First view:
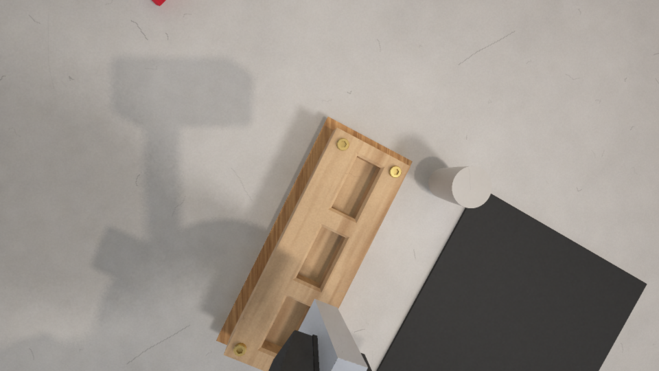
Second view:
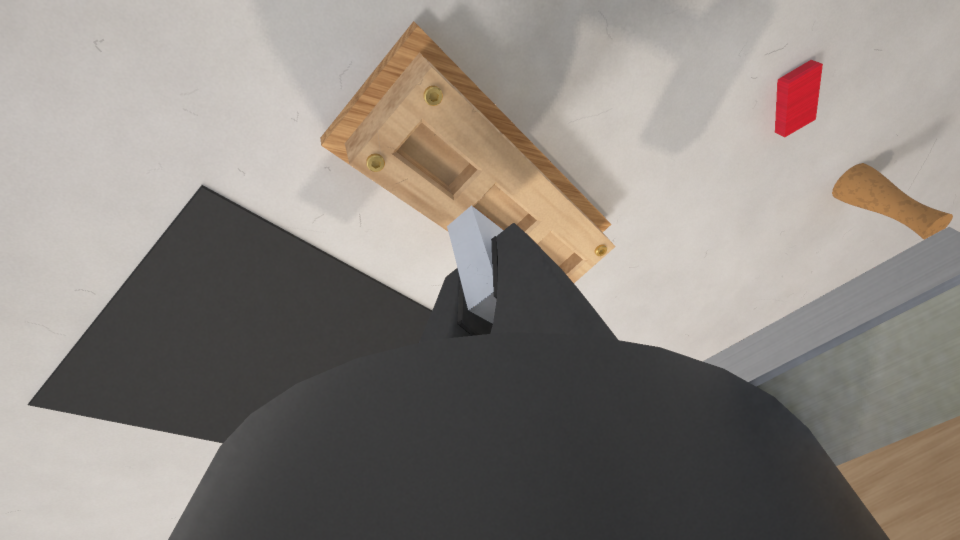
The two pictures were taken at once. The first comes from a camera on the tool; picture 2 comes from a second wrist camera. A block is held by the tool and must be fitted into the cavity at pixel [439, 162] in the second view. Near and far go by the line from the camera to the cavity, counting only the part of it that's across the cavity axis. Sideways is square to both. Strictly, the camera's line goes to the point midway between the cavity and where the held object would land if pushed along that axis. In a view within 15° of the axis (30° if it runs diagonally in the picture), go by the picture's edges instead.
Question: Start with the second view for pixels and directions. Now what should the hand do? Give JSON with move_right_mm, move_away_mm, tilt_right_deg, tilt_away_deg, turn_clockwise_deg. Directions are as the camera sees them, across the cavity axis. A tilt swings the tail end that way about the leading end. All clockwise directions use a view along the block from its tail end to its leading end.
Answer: {"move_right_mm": -1.2, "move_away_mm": -15.5, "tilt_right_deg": 8, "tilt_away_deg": -3, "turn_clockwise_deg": 0}
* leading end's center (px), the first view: (311, 331)
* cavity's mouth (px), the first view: (285, 328)
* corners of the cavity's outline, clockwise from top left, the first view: (286, 297), (310, 308), (285, 358), (260, 348)
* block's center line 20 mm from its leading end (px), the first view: (323, 368)
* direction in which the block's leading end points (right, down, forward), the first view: [-0.24, -0.14, 0.96]
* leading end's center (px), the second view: (484, 234)
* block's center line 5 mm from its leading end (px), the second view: (488, 245)
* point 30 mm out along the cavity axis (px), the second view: (466, 210)
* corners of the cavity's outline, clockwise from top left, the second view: (422, 123), (478, 171), (454, 196), (396, 153)
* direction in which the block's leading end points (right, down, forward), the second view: [-0.21, -0.70, 0.68]
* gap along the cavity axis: 25 mm
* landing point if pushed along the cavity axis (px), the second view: (462, 195)
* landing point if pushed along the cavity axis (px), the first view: (308, 302)
